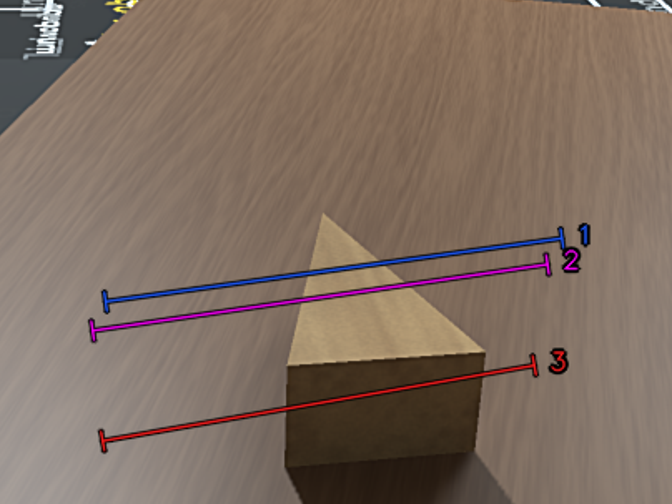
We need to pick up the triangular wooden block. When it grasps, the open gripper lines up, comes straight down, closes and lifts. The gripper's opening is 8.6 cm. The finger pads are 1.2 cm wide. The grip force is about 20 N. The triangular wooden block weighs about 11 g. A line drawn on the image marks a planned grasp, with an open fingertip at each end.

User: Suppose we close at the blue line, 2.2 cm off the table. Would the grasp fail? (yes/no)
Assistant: yes
